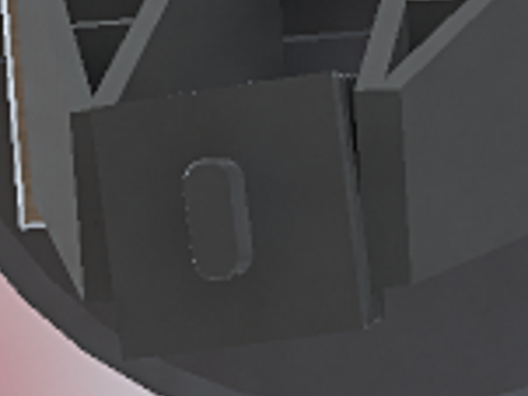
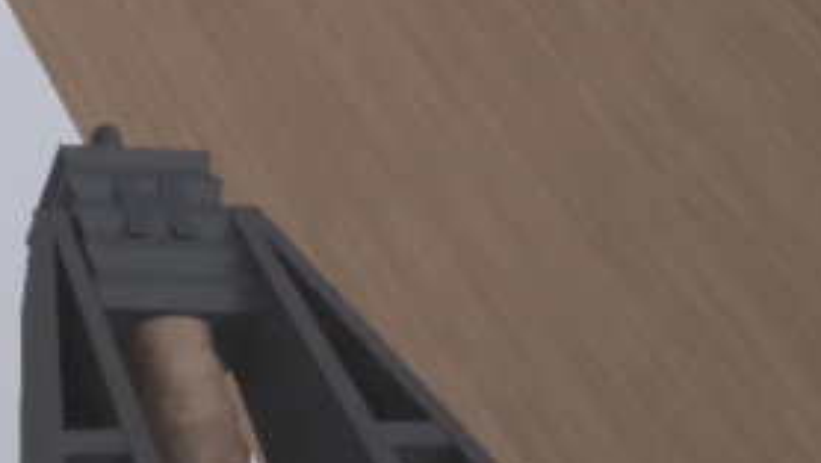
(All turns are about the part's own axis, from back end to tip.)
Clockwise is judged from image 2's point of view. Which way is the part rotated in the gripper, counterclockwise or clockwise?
clockwise
